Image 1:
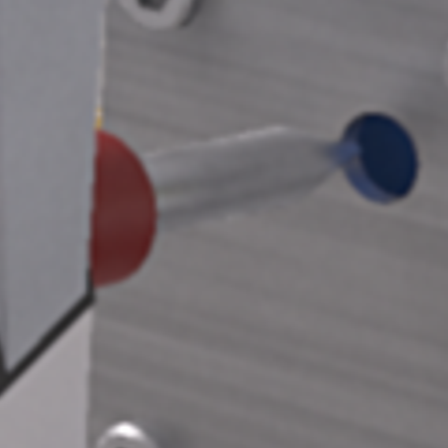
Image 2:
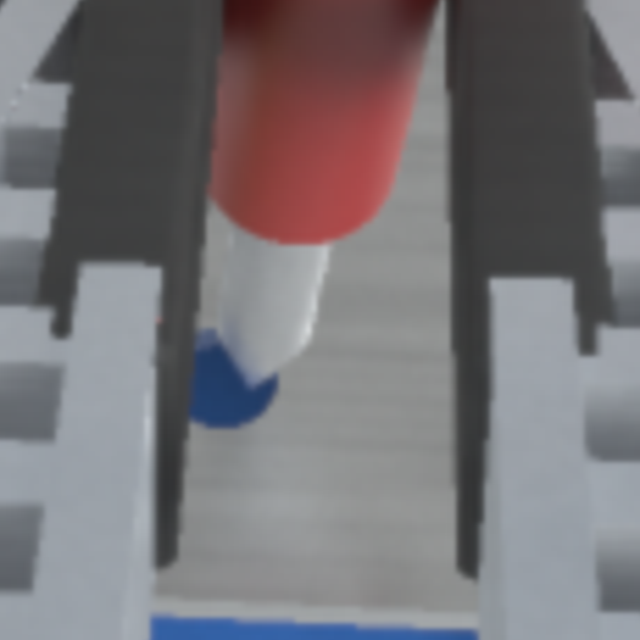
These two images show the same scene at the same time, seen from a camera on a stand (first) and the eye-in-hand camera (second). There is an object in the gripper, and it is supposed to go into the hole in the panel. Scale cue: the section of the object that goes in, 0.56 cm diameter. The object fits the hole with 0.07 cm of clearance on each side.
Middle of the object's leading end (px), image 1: [356, 150]
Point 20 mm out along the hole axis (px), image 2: [228, 201]
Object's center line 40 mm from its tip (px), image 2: [317, 51]
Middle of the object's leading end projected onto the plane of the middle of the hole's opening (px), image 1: [357, 150]
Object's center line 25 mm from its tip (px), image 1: [134, 198]
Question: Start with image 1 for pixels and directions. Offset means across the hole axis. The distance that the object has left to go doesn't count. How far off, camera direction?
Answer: 2 mm too far from the camera.
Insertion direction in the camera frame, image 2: [-0.05, 0.64, 0.76]
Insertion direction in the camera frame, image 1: [0.51, -0.25, 0.82]
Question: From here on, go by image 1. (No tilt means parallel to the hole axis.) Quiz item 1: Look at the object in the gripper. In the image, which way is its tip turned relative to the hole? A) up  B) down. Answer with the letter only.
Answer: B
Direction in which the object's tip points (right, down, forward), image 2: [-0.10, 0.57, 0.81]
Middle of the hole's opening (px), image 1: [378, 158]
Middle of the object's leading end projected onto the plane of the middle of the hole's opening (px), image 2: [252, 381]
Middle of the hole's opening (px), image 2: [221, 377]
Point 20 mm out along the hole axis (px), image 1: [216, 224]
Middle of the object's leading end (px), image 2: [252, 380]
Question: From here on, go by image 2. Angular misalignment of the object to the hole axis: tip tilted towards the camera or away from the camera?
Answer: Away
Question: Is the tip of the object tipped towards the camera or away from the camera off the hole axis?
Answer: Away
